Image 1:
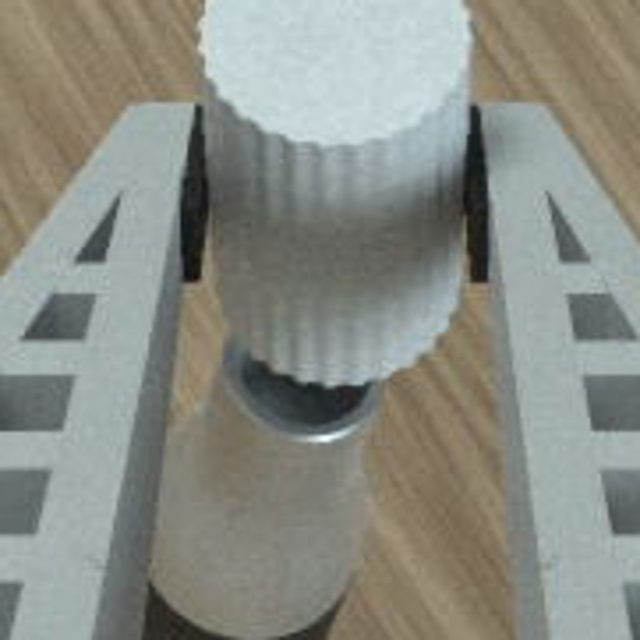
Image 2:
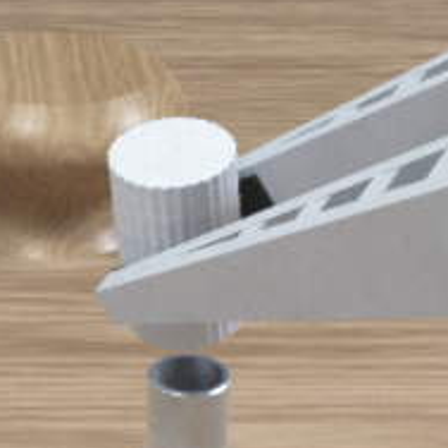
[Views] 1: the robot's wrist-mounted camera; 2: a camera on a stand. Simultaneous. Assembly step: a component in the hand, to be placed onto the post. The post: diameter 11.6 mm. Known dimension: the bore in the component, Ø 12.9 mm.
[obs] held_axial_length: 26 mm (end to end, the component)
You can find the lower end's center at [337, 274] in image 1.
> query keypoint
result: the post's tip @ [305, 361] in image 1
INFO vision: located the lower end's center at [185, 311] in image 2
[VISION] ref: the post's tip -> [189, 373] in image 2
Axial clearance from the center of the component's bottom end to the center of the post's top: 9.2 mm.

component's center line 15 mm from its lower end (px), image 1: [336, 141]
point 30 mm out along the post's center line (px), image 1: [394, 106]
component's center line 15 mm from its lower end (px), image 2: [177, 222]
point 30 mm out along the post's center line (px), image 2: [196, 175]
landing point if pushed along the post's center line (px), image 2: [183, 370]
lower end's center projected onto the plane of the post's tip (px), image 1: [312, 347]

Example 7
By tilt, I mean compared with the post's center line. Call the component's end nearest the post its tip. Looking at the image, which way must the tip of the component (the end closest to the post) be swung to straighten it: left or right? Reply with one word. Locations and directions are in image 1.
left

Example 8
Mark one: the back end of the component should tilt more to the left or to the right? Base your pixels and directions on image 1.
right

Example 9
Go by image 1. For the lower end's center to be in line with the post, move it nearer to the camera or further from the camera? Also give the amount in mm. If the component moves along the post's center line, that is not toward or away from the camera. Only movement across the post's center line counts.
1 mm nearer

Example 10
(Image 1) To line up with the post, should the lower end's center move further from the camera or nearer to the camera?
nearer
